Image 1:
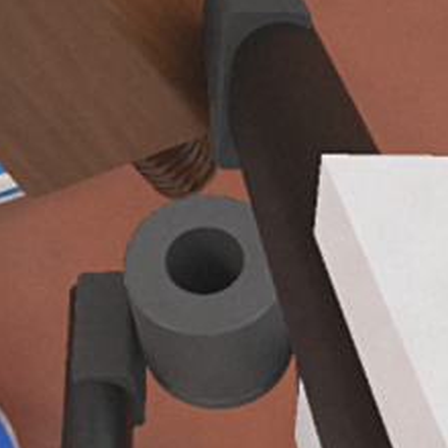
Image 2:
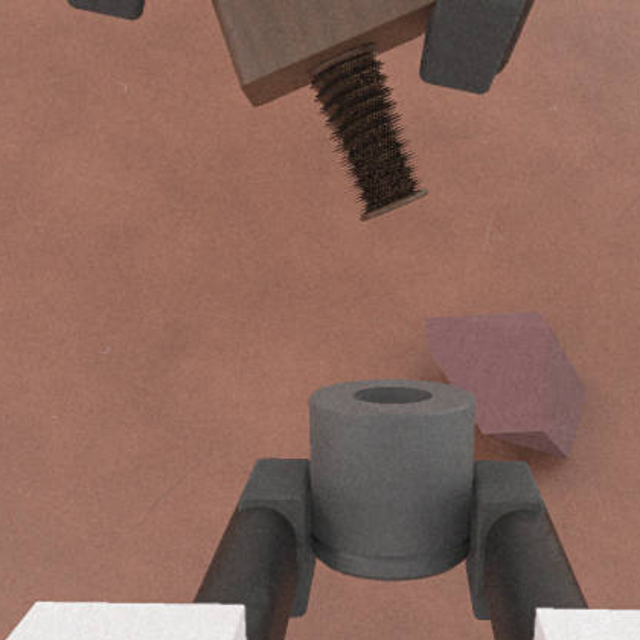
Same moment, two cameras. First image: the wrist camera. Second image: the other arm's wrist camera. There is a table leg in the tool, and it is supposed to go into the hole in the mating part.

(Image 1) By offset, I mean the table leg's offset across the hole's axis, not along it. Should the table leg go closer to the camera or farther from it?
Farther
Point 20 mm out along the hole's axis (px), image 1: (190, 178)
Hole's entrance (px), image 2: (392, 395)
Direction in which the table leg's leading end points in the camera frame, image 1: [0.53, 0.58, 0.61]

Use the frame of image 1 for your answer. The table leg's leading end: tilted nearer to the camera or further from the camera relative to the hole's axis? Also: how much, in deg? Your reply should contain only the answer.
Nearer, 3.1 degrees

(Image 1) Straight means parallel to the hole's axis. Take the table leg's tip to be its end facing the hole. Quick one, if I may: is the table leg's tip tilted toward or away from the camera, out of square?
Toward
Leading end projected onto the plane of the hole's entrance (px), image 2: (393, 398)
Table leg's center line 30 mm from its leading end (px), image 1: (65, 29)
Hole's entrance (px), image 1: (204, 260)
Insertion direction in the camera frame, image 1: [0.18, 0.65, 0.73]
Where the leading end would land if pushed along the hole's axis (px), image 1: (205, 272)
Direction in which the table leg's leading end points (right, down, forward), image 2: [0.37, 0.87, 0.32]
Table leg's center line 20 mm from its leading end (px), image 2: (336, 48)
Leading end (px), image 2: (395, 208)
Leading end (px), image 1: (187, 168)
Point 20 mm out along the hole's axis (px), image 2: (393, 247)
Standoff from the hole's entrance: 25.1 mm

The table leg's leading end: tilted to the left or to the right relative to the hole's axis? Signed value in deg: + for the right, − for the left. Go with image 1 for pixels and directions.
21.6
